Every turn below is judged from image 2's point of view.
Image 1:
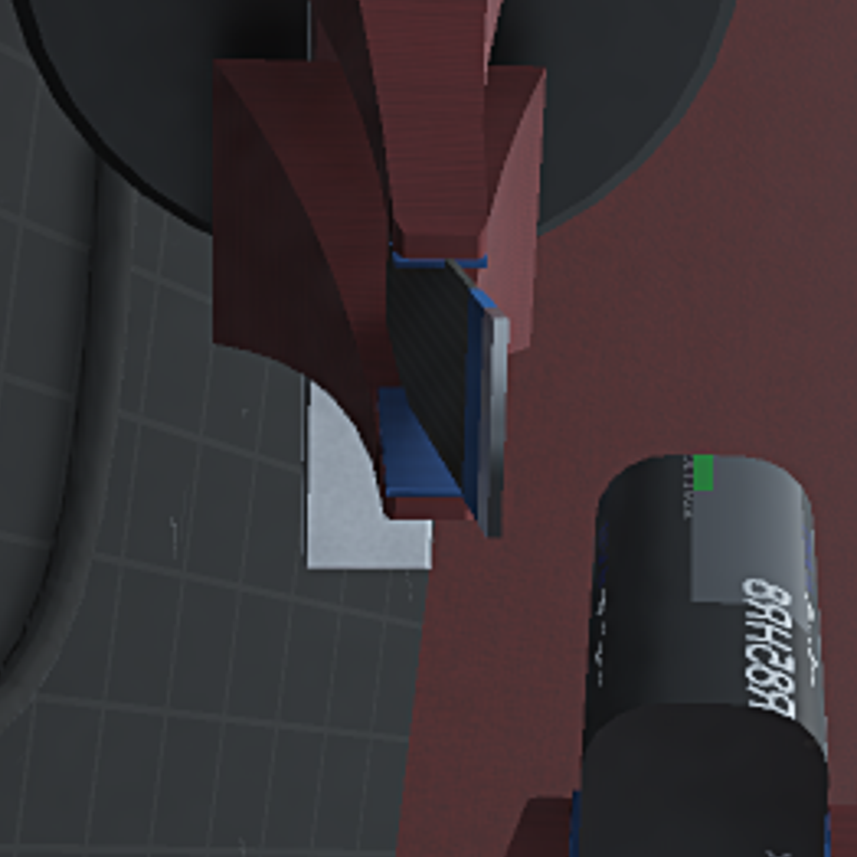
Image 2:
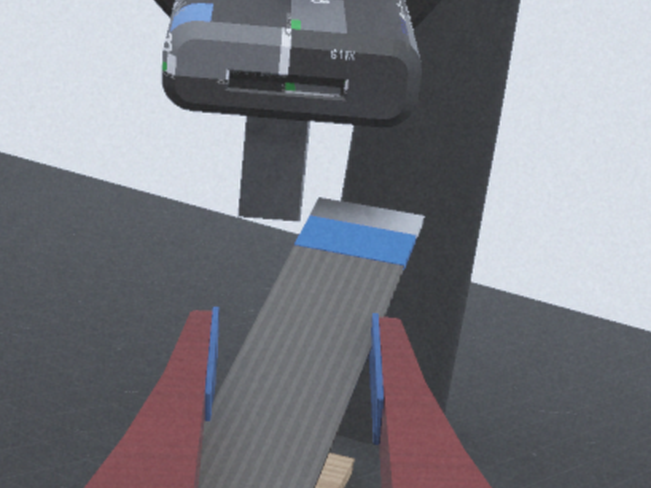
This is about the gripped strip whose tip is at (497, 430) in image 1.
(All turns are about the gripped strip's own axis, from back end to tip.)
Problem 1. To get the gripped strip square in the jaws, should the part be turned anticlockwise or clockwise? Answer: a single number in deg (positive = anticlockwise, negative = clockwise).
-2
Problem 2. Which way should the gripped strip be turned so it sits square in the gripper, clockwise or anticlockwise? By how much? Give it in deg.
Clockwise, 2°
